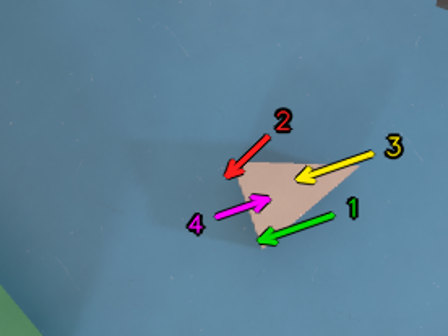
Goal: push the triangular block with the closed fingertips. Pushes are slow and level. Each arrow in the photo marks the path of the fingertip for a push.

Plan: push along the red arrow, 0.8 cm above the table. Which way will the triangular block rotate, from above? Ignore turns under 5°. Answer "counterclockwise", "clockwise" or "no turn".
counterclockwise
